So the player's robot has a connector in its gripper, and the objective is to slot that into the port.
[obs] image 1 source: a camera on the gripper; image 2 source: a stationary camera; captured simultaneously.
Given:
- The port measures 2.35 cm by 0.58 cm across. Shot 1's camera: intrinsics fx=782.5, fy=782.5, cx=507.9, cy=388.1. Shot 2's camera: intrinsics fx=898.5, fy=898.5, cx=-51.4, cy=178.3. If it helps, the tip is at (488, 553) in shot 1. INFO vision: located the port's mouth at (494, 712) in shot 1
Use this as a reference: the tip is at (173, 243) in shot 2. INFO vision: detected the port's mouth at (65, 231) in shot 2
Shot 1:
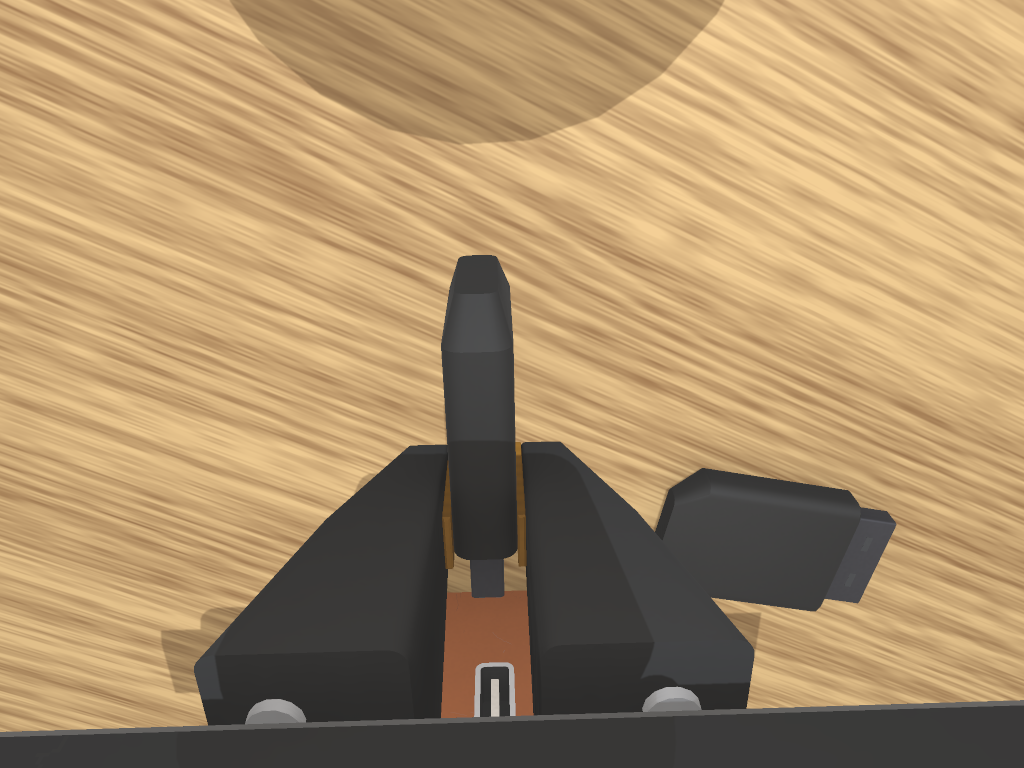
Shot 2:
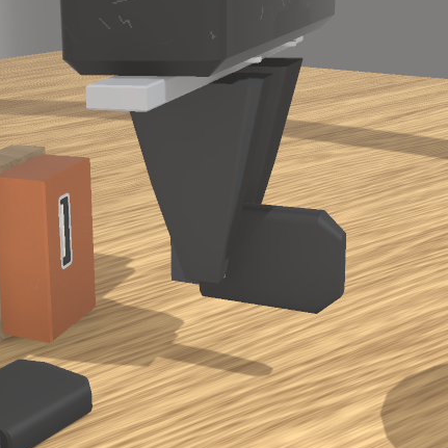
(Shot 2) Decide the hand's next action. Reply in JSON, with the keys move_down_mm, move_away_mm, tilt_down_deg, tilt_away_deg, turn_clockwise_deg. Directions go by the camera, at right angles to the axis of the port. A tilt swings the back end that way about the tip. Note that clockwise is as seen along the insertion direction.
{"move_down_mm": 0.2, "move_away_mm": 0.1, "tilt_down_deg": 0, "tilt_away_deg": 0, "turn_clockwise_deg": 0}
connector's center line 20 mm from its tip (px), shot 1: (484, 452)
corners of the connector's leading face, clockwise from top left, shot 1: (474, 515), (502, 514), (504, 598), (471, 599)
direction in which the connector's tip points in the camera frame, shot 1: [0.02, 0.90, 0.44]
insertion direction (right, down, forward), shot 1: [0.02, 0.90, 0.43]
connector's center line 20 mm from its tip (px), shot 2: (237, 251)
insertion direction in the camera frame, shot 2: [-0.82, -0.08, 0.57]
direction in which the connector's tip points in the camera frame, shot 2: [-0.82, -0.08, 0.57]
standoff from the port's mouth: 38.1 mm
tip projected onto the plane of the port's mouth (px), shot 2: (65, 230)
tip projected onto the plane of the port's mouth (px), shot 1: (495, 713)
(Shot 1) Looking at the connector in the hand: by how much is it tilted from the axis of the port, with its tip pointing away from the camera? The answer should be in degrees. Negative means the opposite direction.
0
